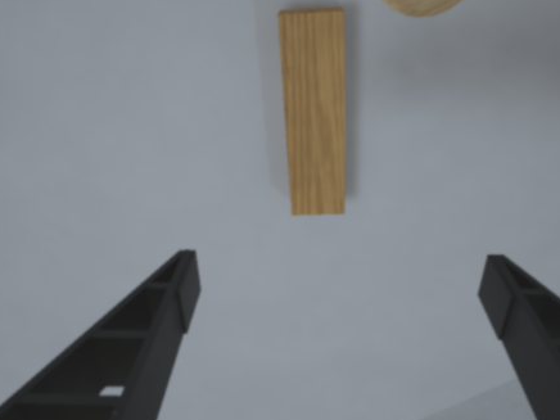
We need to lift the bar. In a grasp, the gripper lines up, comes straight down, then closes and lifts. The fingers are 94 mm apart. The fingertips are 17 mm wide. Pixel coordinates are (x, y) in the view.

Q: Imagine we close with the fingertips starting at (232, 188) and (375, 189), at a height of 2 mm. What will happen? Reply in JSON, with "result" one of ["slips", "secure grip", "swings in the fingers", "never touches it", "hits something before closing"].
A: {"result": "secure grip"}
